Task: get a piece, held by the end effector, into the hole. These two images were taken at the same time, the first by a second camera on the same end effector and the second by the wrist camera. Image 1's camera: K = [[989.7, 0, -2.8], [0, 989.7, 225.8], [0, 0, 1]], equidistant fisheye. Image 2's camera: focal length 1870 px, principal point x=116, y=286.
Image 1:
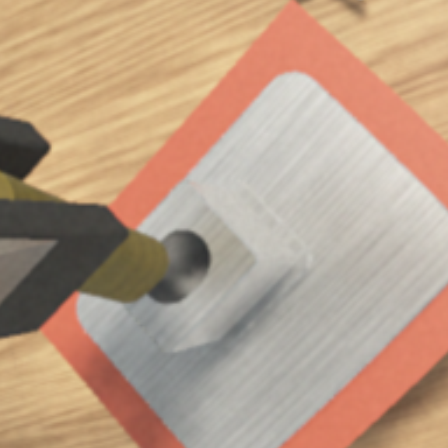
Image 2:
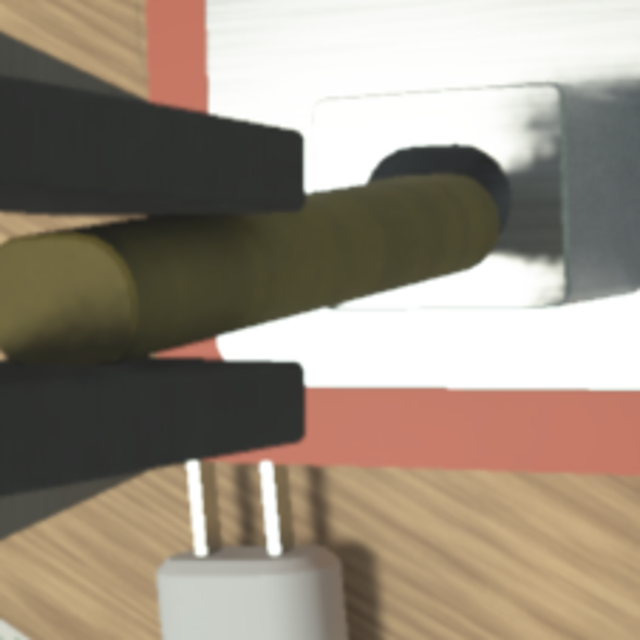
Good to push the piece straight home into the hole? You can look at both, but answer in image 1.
No. Tilt the piece's back end 8° toward the bottom of the picture, pivoting on its tip. Move the piece 4 mm to the near side. Then push it straight in.
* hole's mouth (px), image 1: x=175, y=267
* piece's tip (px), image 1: x=136, y=269
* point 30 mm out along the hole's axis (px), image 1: x=103, y=269
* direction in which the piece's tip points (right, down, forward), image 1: [0.49, 0.16, 0.86]
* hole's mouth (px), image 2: x=435, y=200
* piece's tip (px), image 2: x=433, y=224
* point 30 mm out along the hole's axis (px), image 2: x=306, y=198
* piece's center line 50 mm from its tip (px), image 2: x=97, y=293
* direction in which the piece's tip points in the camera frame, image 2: [0.57, -0.12, 0.81]
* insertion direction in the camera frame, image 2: [0.48, -0.04, 0.87]
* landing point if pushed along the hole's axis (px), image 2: x=465, y=223
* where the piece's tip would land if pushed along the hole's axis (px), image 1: x=156, y=269
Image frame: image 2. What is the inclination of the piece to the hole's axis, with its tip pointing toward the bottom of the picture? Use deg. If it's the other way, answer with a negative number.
-5
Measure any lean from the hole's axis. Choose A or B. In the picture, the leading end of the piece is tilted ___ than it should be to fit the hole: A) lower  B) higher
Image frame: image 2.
B
